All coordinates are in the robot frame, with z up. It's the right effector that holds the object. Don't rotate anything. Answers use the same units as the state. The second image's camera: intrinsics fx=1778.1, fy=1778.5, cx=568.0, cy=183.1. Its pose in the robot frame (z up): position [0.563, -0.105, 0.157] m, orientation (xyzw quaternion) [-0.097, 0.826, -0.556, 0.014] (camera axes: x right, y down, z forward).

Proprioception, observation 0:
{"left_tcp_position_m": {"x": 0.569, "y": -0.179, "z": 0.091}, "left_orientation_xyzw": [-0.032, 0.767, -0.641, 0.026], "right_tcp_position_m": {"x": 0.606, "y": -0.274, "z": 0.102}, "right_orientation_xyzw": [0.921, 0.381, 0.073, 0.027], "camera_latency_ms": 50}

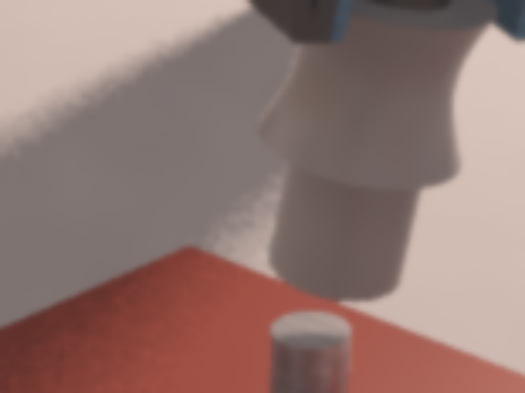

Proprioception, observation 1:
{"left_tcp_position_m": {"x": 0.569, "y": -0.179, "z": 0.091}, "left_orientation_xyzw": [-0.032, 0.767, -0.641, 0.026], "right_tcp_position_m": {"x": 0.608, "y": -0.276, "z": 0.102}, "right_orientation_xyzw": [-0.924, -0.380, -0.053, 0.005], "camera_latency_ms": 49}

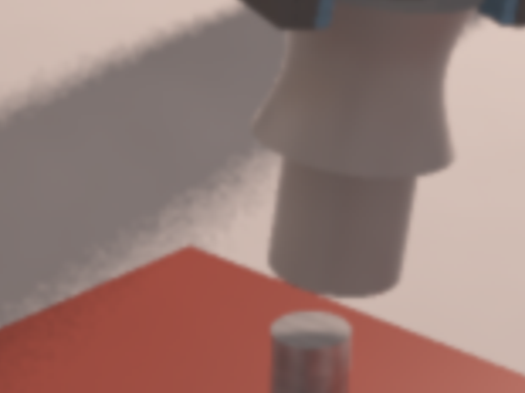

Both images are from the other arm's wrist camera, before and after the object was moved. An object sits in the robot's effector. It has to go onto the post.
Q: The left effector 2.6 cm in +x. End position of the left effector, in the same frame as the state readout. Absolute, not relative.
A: {"x": 0.595, "y": -0.179, "z": 0.091}
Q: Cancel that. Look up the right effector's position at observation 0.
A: {"x": 0.606, "y": -0.274, "z": 0.102}
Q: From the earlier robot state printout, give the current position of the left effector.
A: {"x": 0.569, "y": -0.179, "z": 0.091}
